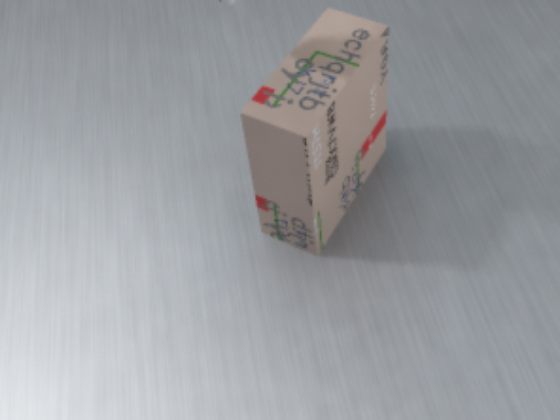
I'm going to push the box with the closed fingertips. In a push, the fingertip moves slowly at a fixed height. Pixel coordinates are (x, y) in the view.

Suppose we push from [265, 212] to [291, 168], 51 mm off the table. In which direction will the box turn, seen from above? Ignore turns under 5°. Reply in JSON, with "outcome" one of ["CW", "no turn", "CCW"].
{"outcome": "no turn"}
